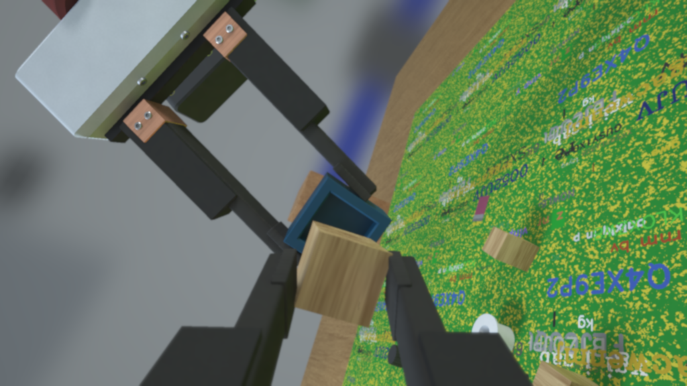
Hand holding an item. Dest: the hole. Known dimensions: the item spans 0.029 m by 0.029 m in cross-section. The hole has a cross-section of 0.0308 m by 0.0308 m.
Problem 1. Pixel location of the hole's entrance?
(338, 231)

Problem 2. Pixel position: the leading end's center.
(332, 258)

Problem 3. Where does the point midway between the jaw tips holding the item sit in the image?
(341, 275)

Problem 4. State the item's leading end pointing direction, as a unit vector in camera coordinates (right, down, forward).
[-0.14, -0.02, 0.99]

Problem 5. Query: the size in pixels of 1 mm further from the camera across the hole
1.8

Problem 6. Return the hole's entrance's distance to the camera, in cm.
19.9 cm

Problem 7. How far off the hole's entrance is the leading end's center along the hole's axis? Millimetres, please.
26 mm

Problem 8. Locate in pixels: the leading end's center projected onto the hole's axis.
(340, 245)

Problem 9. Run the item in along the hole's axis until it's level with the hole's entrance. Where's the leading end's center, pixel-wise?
(331, 242)

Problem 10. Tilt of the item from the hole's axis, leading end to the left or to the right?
left

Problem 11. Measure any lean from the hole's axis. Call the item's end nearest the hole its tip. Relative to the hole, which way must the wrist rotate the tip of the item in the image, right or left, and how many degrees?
Right, 6 degrees

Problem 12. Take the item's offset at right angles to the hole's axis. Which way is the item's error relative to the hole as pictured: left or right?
Left

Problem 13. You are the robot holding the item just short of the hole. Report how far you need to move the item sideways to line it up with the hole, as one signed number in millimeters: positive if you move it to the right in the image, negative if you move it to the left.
+5 mm

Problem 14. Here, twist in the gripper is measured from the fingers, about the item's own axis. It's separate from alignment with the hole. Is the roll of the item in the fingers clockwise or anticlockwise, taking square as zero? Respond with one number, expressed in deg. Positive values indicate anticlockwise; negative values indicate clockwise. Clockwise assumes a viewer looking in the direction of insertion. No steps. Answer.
-17

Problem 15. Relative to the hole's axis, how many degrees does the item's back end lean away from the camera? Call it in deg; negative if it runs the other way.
-7

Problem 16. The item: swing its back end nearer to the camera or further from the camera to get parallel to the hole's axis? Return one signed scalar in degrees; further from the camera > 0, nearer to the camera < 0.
7

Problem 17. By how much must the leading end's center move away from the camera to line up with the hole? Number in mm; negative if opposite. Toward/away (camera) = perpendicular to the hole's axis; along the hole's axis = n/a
-6

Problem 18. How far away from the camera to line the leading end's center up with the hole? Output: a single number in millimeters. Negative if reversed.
-6

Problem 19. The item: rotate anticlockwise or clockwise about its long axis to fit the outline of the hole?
clockwise

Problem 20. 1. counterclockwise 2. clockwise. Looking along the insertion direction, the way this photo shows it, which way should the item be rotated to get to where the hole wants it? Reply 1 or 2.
2
